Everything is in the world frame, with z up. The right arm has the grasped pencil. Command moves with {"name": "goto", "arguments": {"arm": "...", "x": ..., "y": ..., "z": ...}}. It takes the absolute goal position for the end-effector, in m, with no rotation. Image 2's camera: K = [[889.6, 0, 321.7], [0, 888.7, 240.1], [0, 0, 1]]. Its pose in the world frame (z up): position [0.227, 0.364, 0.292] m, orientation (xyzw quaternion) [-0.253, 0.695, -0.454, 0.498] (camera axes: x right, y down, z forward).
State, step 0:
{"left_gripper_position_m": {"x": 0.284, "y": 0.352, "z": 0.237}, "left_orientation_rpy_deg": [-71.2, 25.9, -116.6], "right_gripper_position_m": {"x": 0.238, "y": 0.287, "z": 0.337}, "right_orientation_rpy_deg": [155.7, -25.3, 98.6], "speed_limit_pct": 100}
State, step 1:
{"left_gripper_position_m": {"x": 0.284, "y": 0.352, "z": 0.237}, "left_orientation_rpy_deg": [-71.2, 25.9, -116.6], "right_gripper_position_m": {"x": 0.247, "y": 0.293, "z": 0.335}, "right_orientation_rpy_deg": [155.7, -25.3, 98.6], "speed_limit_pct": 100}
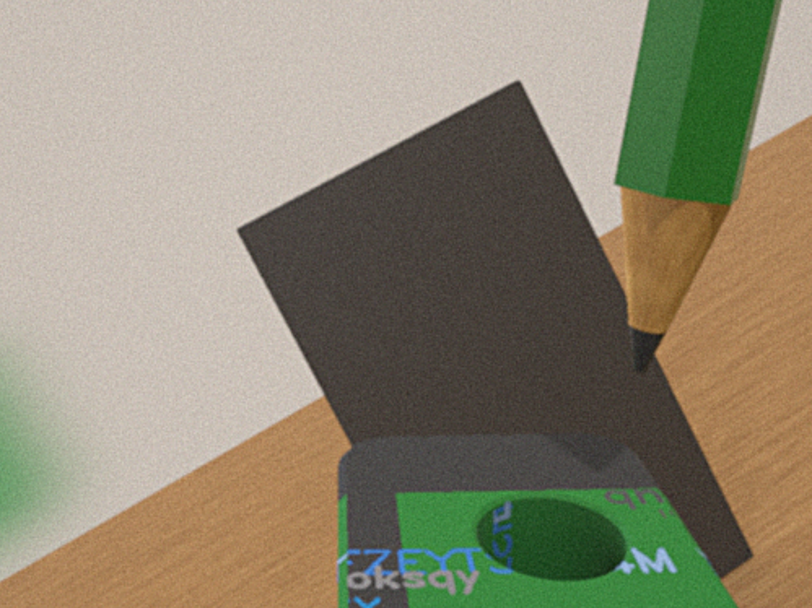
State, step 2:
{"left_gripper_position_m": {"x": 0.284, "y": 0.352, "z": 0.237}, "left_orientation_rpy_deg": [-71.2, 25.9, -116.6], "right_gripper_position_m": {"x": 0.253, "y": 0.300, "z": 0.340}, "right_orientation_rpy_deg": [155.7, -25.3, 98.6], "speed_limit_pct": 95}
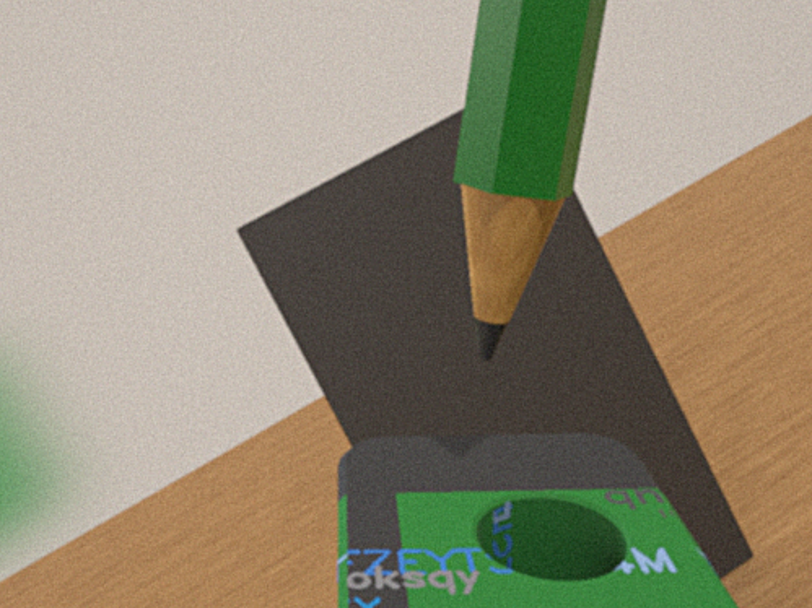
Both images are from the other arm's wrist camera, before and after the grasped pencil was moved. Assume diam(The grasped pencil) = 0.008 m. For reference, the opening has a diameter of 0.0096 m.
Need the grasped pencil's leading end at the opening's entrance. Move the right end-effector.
{"name": "goto", "arguments": {"arm": "right", "x": 0.250, "y": 0.303, "z": 0.329}}
